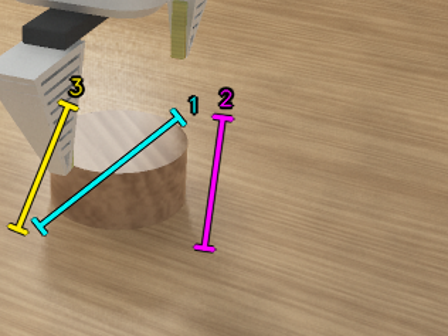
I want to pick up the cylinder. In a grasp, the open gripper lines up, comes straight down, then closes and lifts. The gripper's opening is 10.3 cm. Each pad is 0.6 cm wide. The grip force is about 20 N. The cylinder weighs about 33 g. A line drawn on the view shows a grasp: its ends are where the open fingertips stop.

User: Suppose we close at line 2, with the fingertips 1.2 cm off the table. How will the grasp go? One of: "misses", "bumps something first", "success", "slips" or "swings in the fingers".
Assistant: misses
